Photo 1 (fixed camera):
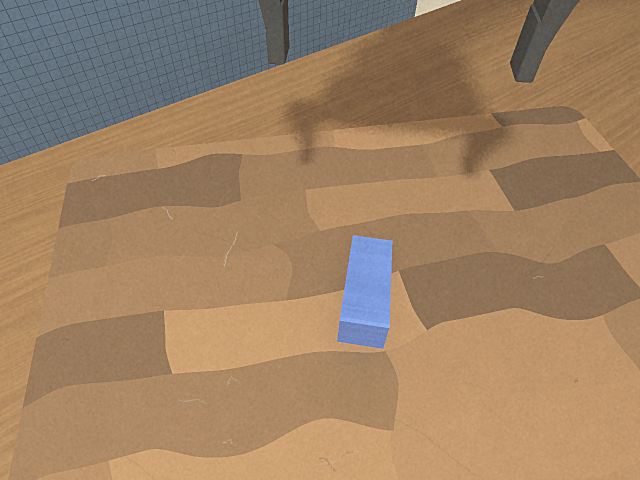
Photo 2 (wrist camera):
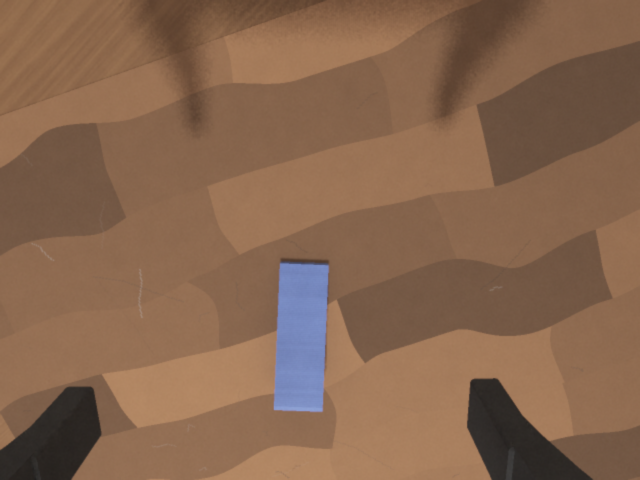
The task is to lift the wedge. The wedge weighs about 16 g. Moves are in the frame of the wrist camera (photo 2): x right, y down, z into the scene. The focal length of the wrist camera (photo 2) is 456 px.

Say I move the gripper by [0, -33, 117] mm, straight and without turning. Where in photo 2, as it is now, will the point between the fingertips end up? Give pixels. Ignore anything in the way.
[301, 254]

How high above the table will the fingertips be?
-12 mm

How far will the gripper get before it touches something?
About 111 mm
